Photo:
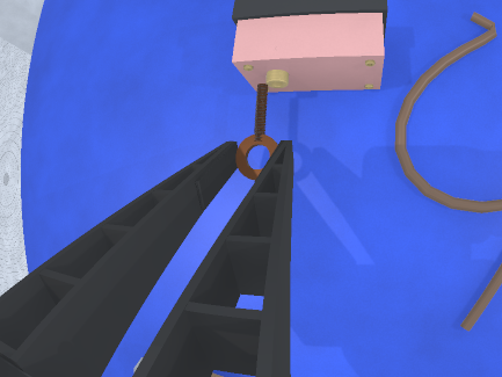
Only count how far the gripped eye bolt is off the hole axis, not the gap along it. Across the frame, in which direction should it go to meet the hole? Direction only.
right

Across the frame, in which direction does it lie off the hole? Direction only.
left

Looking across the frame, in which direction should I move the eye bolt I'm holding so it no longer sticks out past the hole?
To the right.
